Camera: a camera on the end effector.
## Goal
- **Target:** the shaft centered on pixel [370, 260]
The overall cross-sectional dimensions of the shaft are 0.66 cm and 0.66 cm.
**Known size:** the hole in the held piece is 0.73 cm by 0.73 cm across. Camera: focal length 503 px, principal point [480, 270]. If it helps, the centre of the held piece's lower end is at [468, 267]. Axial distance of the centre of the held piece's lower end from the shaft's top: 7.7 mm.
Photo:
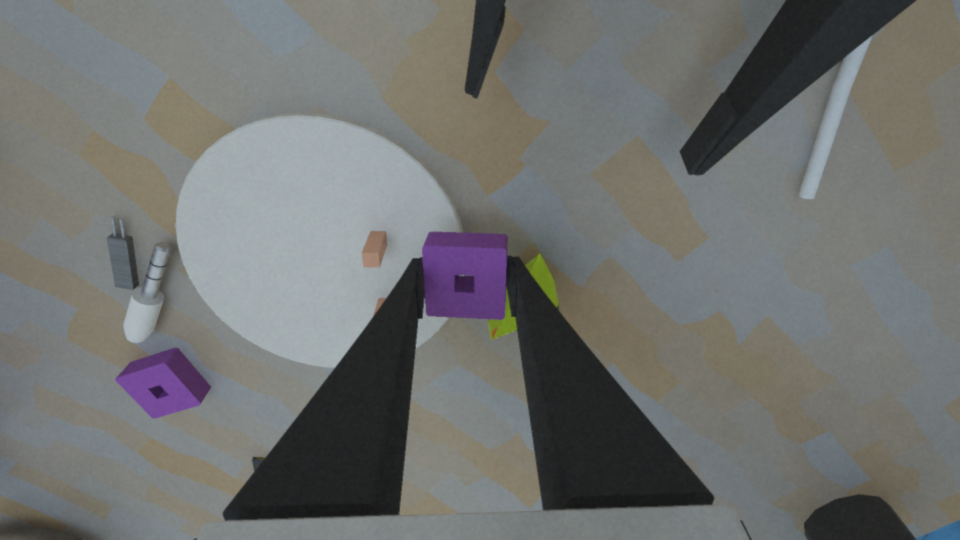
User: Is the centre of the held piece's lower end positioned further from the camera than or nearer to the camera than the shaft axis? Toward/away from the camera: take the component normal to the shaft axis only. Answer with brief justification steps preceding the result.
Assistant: Leading end at [468, 267], shaft at [370, 260]
Gap along the axis ≈ 7.7 mm
Pushed straight on, it lands at [468, 257]
Its miss has a component of 20.9 px nearer to the camera
Scale that way ≈ 2.2 px/mm
Offset = 20.9 / 2.2 = 9.5 mm
Final answer: nearer
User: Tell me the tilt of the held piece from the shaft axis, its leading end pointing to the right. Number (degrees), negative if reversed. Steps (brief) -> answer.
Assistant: Leading end at [468, 267]
10 mm back along its center line: [465, 280]
If it were straight, that would be at [467, 281]
The difference has a component of 2.6 px to the left
At about 2.74 px/mm, that's 2.6 / 2.74 = 0.9 mm
Its rear end leans asin(0.9 / 10) = 5° that way, so its leading end points to the right
Final answer: 5
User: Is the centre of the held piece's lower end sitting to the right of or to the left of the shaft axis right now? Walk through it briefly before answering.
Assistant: Leading end at [468, 267], shaft at [370, 260]
Gap along the axis ≈ 7.7 mm
Pushed straight on, it lands at [468, 257]
Its miss has a component of 95.2 px to the right
Scale that way ≈ 2.55 px/mm
Offset = 95.2 / 2.55 = 37.3 mm
Final answer: right
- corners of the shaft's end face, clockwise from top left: [361, 252], [378, 252], [380, 267], [363, 267]
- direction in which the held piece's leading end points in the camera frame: [0.08, -0.48, 0.87]
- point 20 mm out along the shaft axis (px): [360, 287]
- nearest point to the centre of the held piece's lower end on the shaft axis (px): [367, 270]
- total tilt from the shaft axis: 5°
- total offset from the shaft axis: 38.5 mm
